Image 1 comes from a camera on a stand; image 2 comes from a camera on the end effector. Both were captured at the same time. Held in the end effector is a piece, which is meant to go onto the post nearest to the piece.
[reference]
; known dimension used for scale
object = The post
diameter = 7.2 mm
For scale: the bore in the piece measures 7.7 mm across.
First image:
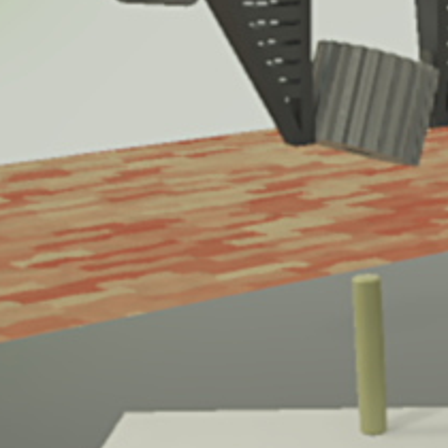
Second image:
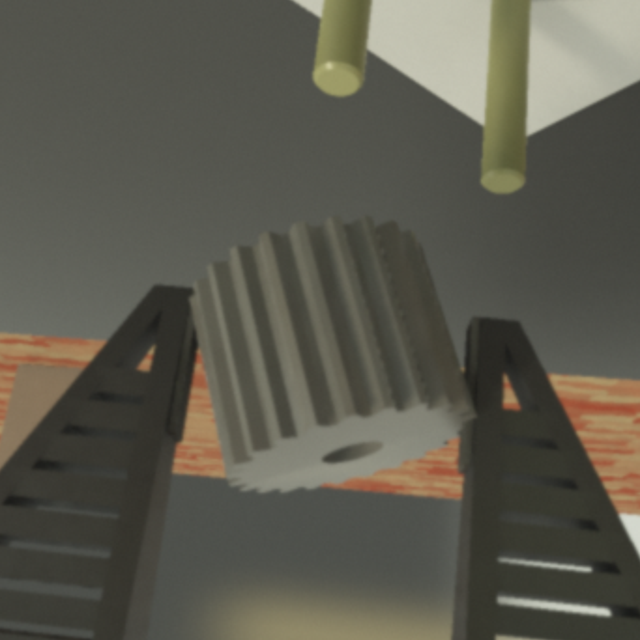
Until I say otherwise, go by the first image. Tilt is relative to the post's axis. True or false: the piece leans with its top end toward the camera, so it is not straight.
False

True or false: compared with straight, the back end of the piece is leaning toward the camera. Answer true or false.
false
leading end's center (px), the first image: (357, 151)
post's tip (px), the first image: (366, 276)
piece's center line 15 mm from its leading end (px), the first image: (371, 91)
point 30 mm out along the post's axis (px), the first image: (361, 157)
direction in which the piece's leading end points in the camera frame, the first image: [-0.23, 0.97, 0.09]
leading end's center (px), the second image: (307, 282)
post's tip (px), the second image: (338, 82)
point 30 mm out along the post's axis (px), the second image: (314, 273)
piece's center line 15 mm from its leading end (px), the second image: (335, 387)
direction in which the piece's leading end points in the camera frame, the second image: [-0.24, -0.91, 0.34]
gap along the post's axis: 31.5 mm
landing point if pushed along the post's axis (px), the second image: (333, 81)
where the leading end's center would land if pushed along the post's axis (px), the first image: (363, 277)

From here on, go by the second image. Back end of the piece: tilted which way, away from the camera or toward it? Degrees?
Toward the camera, 4°

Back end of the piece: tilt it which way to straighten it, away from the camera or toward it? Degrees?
Away from the camera, 4°
